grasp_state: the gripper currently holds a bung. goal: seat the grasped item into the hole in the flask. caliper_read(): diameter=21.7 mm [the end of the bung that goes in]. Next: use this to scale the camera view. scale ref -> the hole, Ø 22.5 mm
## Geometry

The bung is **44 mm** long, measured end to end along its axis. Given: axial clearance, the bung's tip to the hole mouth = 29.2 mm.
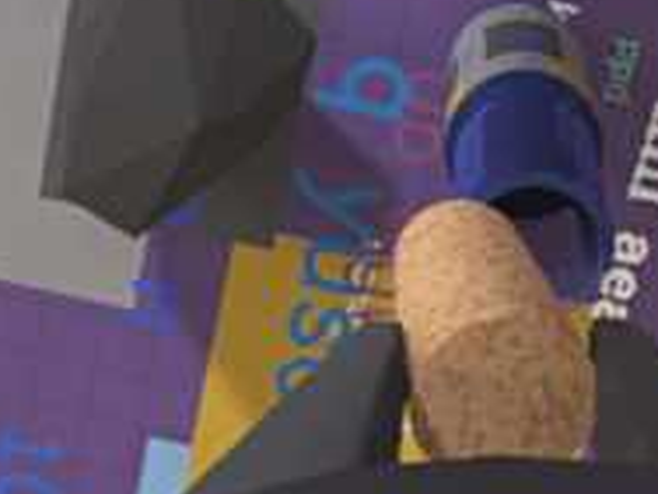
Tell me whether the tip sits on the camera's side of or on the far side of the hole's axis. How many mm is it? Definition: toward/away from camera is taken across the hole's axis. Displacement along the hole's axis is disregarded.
Camera's side, 10.5 mm

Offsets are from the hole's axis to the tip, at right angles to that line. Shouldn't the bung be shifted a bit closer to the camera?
No

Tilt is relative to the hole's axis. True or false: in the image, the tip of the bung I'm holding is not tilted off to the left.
False

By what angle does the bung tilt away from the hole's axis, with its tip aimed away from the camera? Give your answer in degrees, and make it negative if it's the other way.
0

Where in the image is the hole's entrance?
x=533, y=248

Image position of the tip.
x=457, y=260

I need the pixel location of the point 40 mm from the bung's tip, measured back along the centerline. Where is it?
x=499, y=387

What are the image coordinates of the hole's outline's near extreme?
x=532, y=185

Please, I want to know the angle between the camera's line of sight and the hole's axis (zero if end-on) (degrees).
22°

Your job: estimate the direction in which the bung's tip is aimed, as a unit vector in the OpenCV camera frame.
[-0.14, -0.36, 0.92]

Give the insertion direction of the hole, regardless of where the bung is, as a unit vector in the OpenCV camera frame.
[-0.01, -0.37, 0.93]

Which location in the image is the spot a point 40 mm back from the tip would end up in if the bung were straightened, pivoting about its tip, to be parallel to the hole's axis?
x=453, y=388

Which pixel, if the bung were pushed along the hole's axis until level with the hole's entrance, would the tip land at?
x=460, y=192
